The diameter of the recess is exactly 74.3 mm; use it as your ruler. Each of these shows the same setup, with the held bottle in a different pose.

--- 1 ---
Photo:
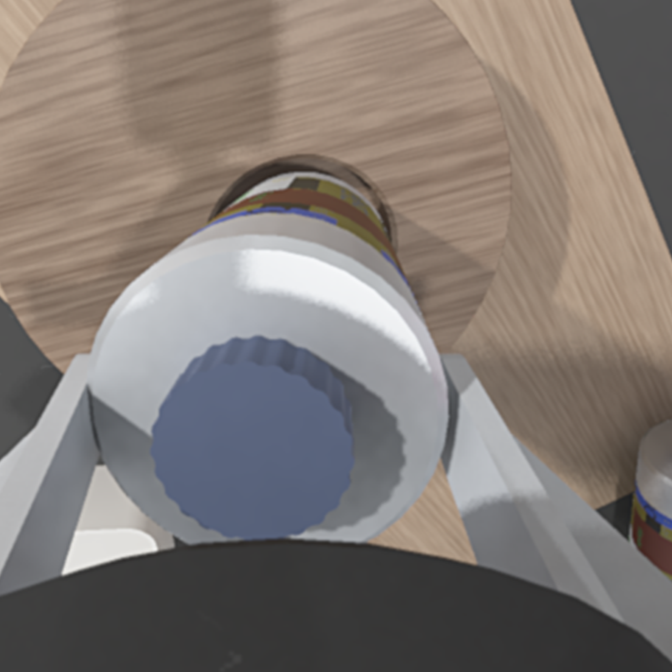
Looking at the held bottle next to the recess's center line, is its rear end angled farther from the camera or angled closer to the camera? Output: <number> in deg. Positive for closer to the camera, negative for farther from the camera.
14
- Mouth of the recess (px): (300, 254)

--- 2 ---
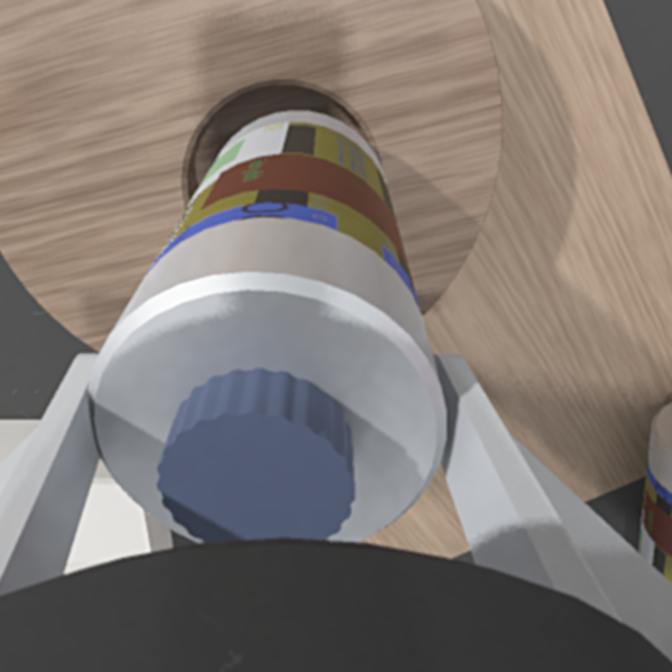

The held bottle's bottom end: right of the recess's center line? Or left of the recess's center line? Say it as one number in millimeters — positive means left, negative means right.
-5.3
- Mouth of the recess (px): (281, 188)

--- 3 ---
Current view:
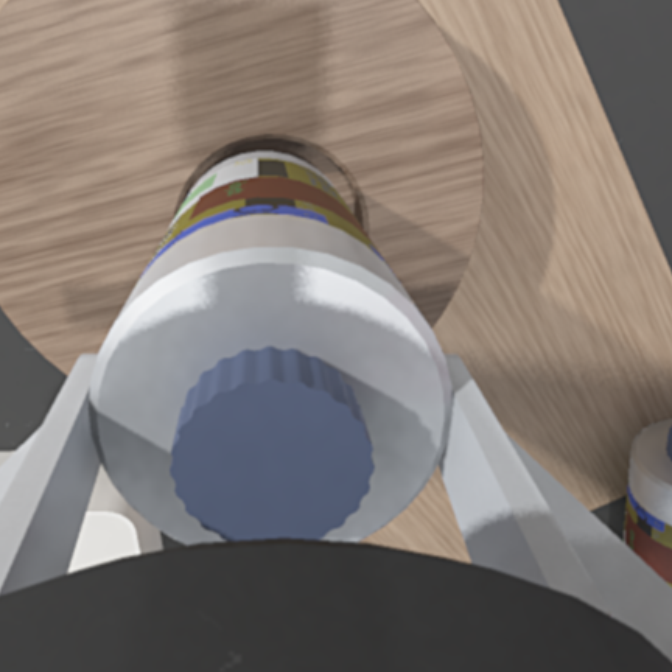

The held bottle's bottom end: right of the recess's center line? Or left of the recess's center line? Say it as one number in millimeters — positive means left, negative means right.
2.9

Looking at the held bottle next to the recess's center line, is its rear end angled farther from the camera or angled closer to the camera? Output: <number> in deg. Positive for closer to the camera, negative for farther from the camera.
7
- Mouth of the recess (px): (271, 235)

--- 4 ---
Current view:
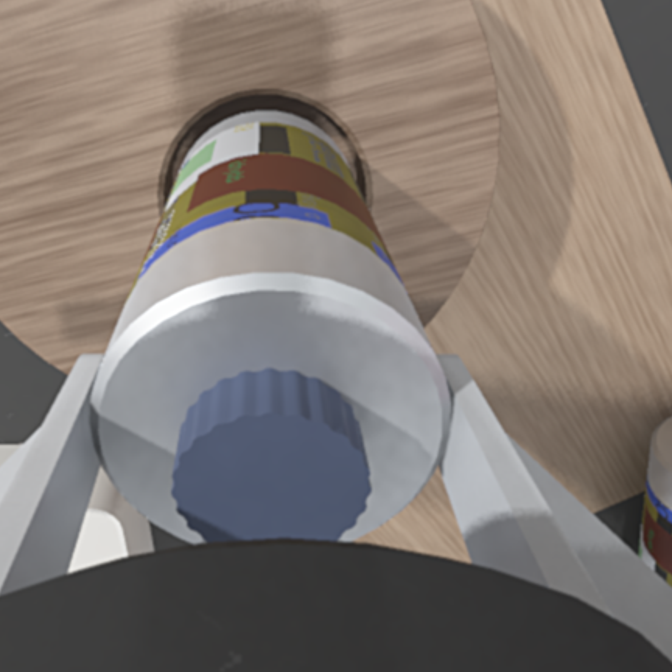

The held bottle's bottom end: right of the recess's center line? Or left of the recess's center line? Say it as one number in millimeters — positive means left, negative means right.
0.0

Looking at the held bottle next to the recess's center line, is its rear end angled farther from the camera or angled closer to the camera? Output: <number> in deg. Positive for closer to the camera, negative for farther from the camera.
0
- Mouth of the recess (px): (265, 204)

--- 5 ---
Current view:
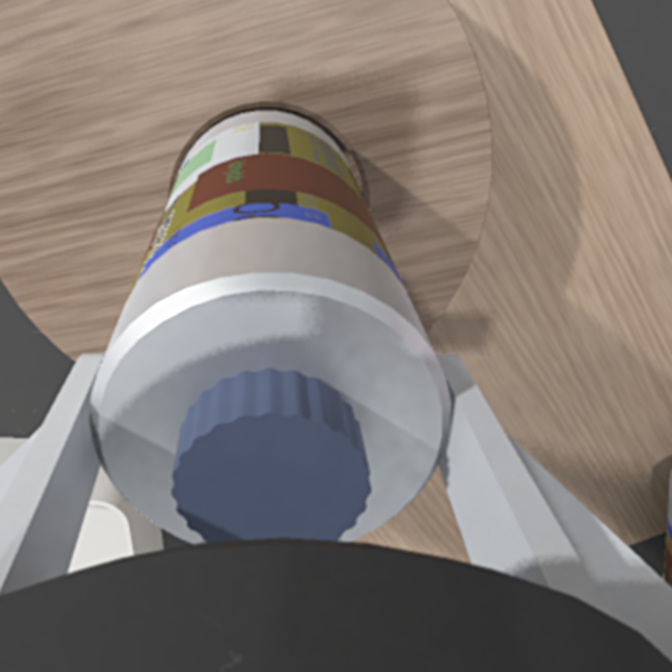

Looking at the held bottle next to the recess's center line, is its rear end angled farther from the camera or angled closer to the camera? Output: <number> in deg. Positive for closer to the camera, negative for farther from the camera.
-2
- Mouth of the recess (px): (267, 210)

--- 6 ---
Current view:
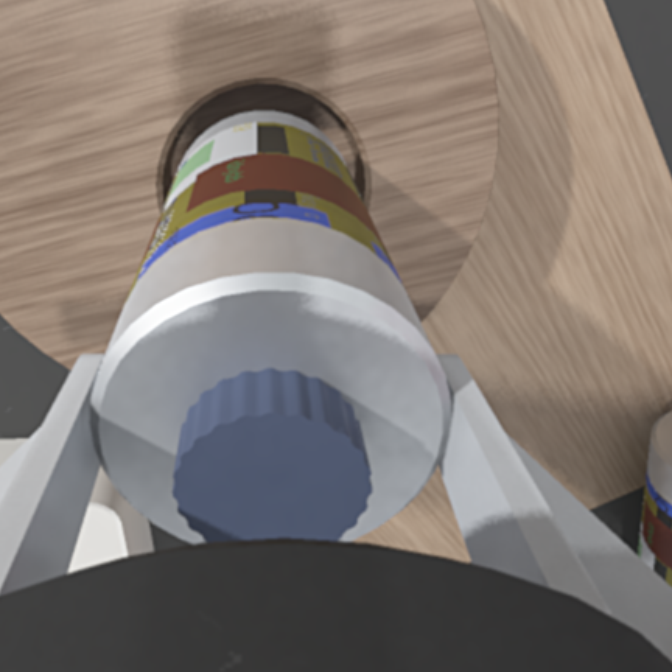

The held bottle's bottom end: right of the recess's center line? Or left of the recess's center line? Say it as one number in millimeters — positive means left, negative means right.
0.3

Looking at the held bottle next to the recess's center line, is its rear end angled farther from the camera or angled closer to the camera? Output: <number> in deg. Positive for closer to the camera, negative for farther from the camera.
0
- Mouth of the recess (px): (263, 195)

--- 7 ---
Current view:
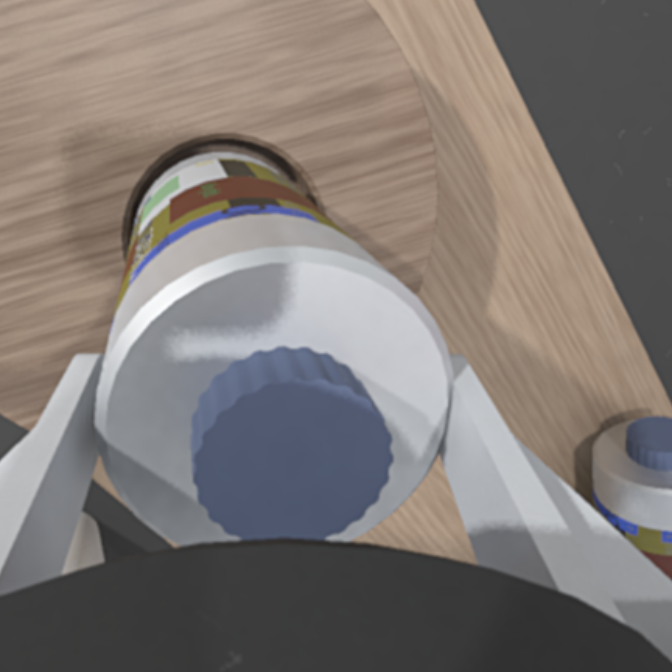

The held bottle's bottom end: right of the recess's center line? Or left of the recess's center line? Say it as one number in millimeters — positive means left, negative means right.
1.7

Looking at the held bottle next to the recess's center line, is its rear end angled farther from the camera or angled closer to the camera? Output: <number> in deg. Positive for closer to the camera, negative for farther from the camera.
0
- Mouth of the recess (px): (227, 242)

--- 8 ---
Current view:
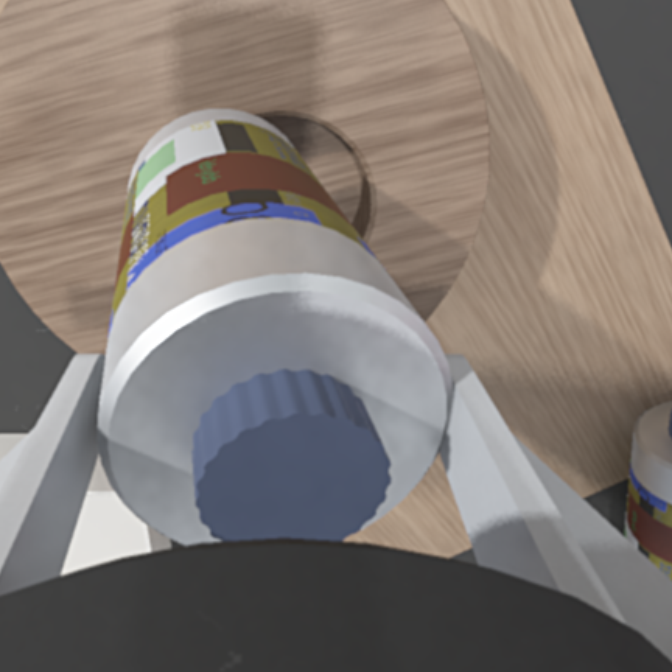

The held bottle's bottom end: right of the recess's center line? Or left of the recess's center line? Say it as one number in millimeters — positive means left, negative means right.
23.2

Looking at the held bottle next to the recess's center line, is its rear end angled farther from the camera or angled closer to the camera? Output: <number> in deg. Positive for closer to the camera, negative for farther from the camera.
0
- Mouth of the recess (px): (280, 212)
